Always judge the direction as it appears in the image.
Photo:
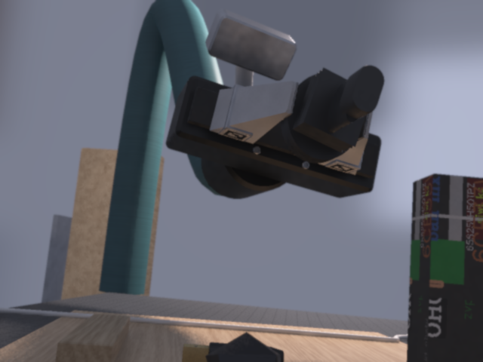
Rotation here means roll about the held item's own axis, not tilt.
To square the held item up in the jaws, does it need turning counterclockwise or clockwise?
counterclockwise
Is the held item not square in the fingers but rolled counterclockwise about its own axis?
no
